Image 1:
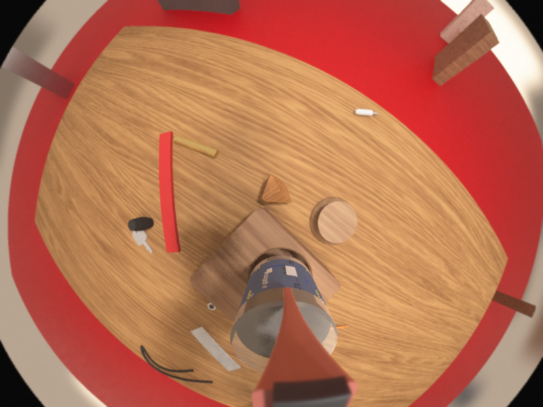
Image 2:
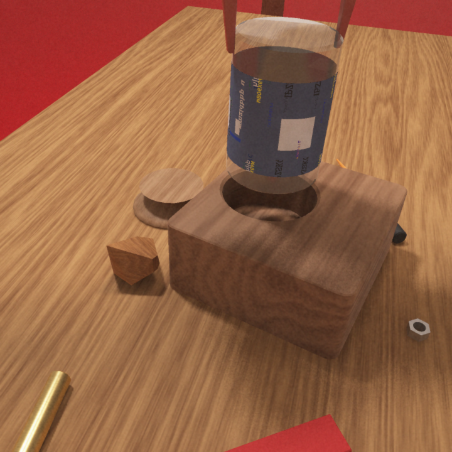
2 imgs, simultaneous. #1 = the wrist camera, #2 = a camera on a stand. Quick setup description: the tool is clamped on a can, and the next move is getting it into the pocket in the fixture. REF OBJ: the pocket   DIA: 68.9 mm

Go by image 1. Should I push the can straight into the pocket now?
Yes. It's lined up and straight, so guide it straight in.
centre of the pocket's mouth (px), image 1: (280, 278)
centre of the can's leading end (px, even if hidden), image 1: (280, 284)
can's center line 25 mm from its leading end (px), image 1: (281, 295)
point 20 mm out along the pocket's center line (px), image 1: (280, 285)
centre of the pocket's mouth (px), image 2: (269, 191)
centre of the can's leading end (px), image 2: (271, 169)
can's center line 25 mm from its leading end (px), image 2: (275, 137)
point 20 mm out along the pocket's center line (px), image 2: (272, 167)
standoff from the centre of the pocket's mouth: 18 mm
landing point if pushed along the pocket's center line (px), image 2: (269, 191)
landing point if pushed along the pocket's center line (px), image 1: (280, 278)
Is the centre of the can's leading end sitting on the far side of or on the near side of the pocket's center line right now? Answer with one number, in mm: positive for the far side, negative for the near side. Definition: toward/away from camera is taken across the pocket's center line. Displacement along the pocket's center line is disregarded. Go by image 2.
0
